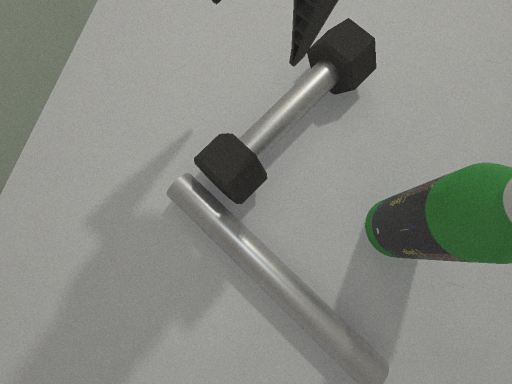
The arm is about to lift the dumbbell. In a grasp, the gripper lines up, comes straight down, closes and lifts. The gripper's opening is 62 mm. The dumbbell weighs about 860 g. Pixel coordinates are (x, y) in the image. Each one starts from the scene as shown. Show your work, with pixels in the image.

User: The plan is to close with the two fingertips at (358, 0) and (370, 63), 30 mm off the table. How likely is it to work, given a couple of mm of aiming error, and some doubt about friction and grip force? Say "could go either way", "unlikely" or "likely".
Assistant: Way in: a finger hits the dumbbell at (367, 58).
Answer: unlikely

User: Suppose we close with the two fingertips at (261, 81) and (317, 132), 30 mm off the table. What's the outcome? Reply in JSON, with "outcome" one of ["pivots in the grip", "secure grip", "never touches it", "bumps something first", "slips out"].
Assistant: Way in: clear.
The fingers overlap it by 6 mm from their tips.
They meet a corner or a slope.
That's too steep for friction to hold.
Answer: {"outcome": "slips out"}
